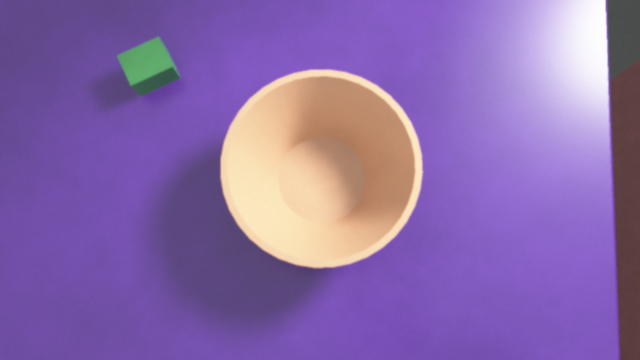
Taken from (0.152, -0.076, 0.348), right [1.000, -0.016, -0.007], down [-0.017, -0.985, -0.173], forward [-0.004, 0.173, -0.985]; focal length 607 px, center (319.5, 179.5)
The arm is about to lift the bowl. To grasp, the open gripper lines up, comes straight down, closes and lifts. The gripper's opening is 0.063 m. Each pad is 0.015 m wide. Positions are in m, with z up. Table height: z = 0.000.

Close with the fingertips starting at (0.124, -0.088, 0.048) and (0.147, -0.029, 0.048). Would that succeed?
No
